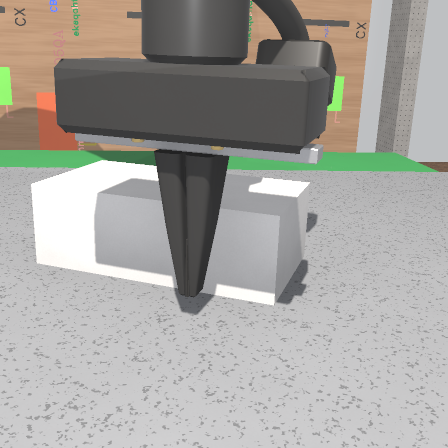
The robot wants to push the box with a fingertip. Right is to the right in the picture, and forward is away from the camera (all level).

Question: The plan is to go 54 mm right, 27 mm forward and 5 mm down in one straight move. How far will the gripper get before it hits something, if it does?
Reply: About 25 mm
